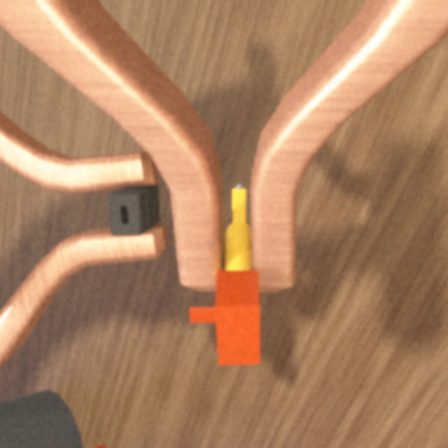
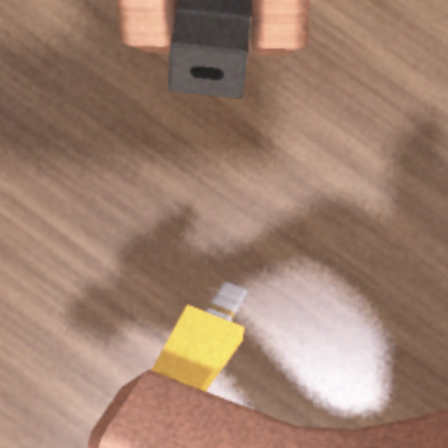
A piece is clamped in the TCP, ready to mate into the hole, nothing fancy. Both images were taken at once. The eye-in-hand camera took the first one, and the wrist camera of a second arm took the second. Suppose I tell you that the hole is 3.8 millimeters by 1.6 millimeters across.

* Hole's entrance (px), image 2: (206, 73)
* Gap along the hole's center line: 8.8 mm
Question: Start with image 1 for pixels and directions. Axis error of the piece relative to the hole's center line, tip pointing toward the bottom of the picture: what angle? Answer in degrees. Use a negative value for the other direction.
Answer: -21
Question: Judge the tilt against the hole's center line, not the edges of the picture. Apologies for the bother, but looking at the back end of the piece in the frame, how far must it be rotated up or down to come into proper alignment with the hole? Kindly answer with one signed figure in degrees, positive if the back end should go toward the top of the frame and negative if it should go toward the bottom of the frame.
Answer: +21°
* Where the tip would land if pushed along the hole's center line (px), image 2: (239, 240)
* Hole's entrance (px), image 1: (124, 215)
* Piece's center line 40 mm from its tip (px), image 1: (238, 313)
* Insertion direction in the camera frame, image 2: [0.00, -0.65, 0.76]
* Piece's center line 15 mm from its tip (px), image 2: (180, 377)
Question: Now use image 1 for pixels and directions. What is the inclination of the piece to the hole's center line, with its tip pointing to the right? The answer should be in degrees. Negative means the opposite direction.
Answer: -3
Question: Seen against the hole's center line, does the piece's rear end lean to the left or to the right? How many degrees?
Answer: Right, 3°
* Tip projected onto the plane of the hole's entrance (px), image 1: (243, 187)
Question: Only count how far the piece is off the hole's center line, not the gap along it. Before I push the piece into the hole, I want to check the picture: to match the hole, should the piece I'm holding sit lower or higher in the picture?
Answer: lower
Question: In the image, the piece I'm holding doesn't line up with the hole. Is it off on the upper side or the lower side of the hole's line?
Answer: upper
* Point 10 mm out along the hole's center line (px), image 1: (113, 221)
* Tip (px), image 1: (239, 192)
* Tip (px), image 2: (235, 288)
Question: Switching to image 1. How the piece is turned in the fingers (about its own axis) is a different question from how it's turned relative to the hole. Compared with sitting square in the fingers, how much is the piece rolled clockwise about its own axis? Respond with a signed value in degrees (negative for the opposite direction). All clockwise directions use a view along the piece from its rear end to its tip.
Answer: 1
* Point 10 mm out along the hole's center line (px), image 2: (199, 124)
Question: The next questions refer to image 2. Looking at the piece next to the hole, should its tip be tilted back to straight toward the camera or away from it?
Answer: Its tip should be tilted back away from the camera.
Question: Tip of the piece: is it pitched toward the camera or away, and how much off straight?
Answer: Toward, 4°
